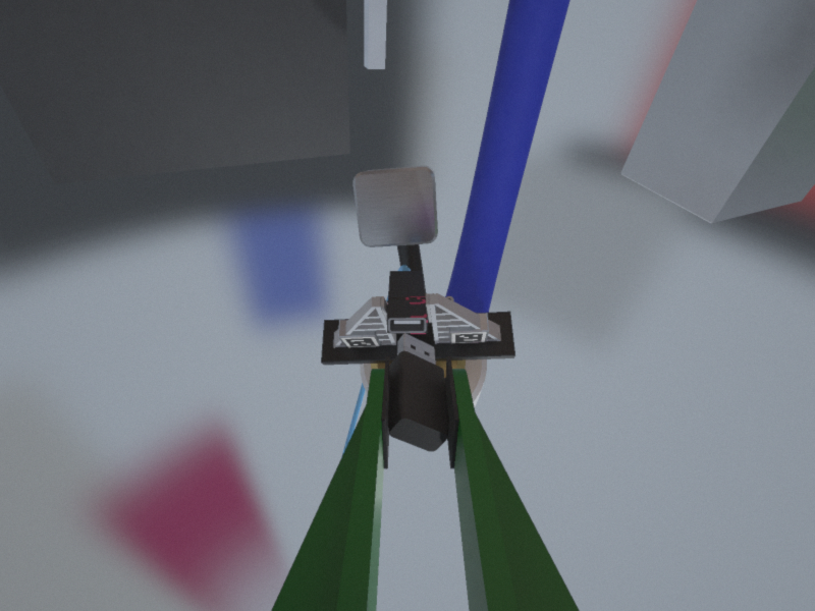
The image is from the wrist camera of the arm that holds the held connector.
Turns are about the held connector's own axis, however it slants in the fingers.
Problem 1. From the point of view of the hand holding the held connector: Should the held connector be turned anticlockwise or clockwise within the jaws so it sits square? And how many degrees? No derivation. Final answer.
anticlockwise, 31 degrees
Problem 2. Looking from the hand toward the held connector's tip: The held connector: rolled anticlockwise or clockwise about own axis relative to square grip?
clockwise
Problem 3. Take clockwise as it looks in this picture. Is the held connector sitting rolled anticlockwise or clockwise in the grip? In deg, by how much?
clockwise, 31 degrees
